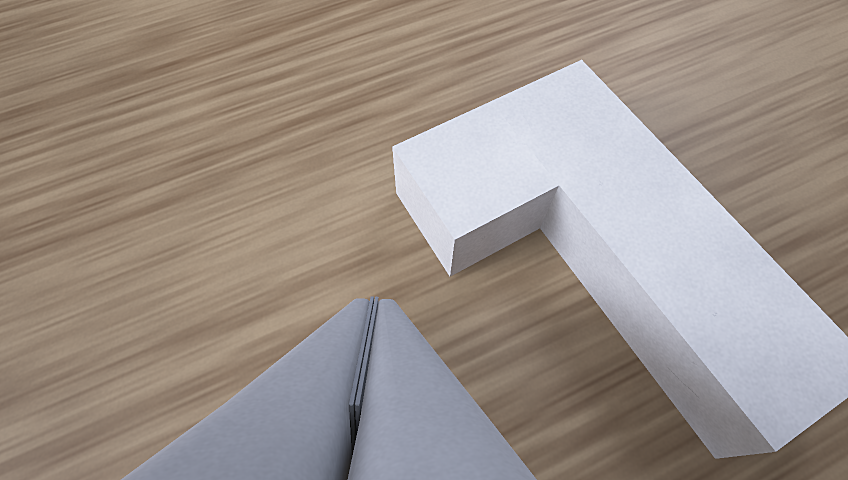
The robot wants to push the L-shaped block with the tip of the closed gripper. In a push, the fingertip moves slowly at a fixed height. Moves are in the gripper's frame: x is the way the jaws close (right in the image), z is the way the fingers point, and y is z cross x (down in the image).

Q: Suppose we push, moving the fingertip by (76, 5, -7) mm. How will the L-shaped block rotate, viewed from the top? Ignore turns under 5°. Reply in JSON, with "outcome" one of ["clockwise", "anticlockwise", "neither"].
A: {"outcome": "anticlockwise"}
